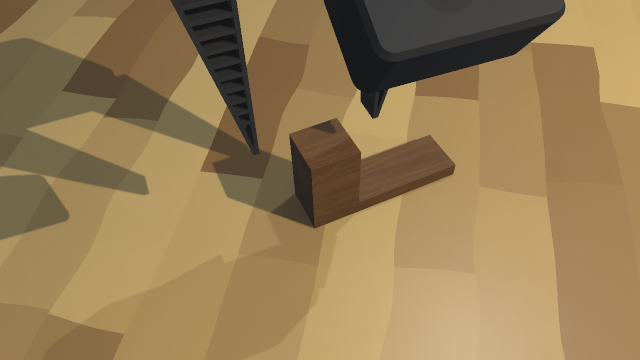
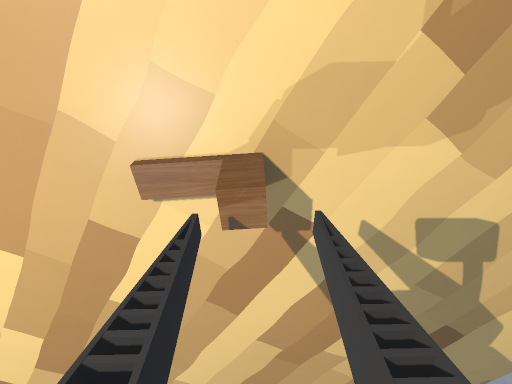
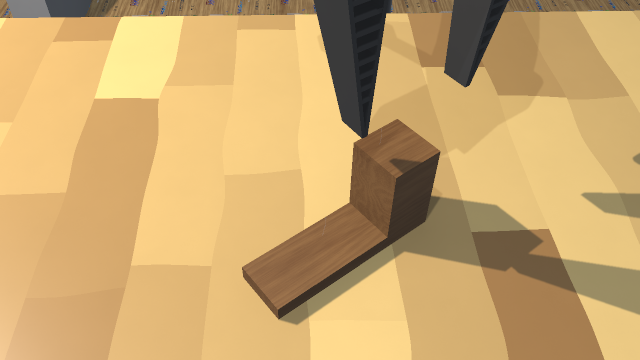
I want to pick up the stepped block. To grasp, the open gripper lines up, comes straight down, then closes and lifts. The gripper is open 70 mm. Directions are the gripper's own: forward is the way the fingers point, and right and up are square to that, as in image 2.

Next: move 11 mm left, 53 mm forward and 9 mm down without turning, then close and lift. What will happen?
It's held firmly, and lifts cleanly.
